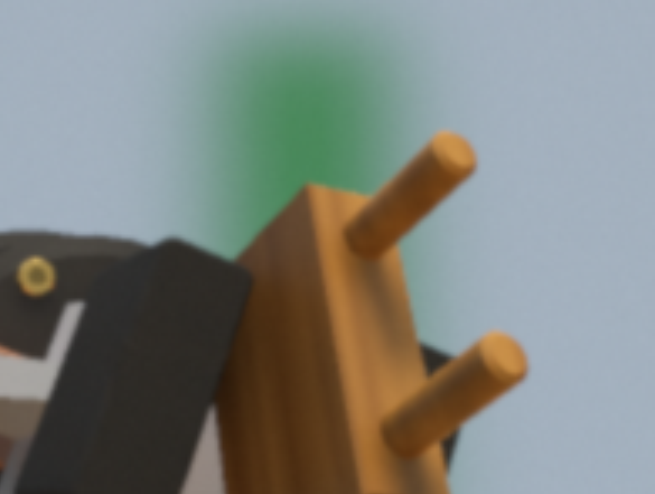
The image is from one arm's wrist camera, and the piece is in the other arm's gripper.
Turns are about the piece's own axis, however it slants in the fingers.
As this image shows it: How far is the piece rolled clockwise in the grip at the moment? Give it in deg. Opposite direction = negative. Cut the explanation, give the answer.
-17
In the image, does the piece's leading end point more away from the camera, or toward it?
Toward
